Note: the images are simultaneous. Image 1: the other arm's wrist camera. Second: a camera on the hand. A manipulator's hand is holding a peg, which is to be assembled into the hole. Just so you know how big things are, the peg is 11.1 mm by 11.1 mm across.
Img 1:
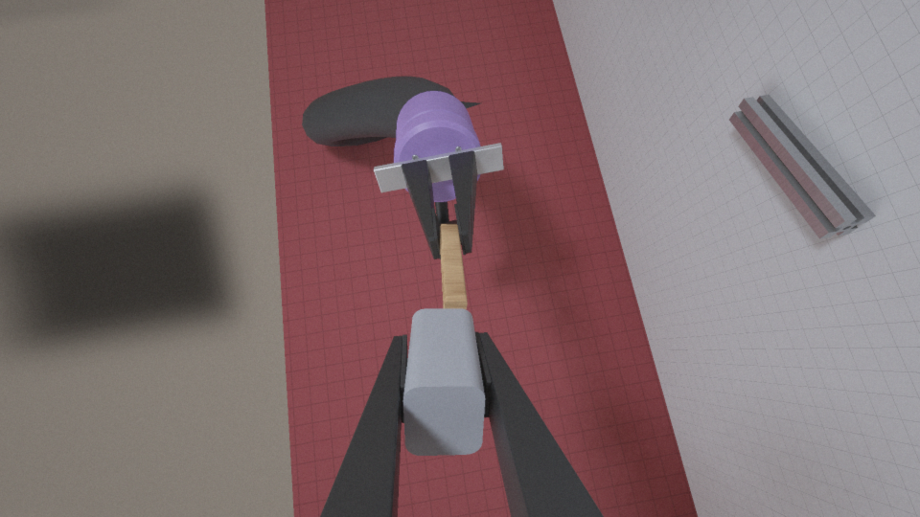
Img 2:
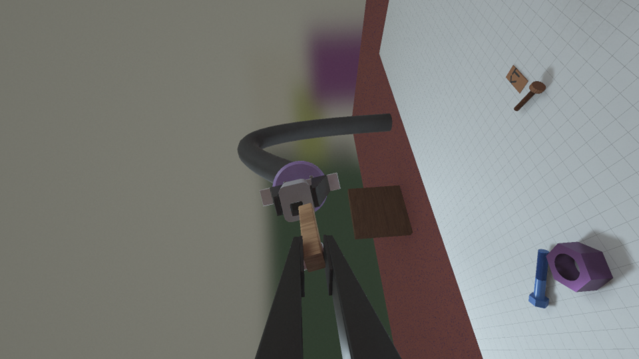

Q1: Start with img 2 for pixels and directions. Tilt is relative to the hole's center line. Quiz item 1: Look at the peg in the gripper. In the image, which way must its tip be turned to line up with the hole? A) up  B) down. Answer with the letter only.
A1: B
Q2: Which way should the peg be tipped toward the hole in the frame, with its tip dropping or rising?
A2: dropping
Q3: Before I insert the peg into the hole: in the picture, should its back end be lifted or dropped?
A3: Lifted
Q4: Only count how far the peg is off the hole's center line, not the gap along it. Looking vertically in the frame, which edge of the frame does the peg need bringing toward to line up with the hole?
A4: The bottom edge
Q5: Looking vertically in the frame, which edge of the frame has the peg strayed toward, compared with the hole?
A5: The top edge
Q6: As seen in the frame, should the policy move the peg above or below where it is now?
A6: Below
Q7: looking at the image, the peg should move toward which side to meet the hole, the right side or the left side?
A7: the left side
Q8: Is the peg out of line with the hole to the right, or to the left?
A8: right
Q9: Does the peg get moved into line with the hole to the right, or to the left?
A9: left
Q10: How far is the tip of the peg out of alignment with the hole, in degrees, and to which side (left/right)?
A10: 2 degrees, left
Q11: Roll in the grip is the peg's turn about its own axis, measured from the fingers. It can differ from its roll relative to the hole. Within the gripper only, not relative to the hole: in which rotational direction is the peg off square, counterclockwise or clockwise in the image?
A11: Counterclockwise
